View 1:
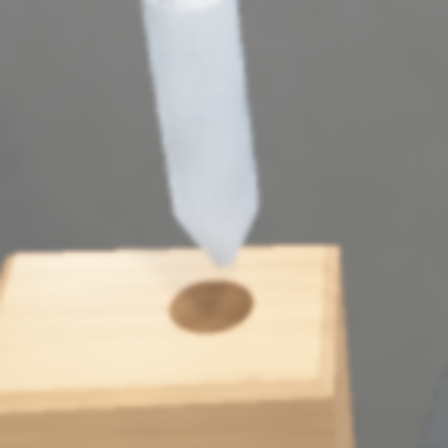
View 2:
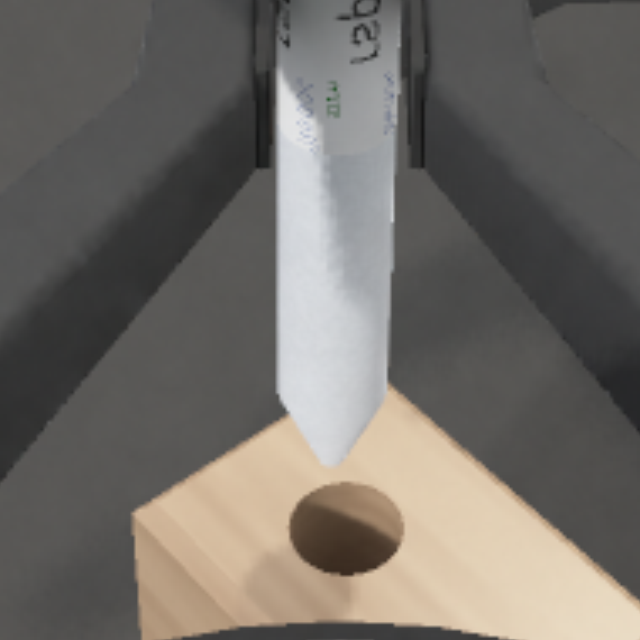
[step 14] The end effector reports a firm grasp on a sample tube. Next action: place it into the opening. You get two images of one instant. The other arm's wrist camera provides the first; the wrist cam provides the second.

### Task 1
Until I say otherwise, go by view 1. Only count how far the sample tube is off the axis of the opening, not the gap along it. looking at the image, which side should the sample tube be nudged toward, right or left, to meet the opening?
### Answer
left
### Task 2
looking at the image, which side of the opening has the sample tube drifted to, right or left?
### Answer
right
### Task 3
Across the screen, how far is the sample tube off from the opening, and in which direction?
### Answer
2.3 mm to the right
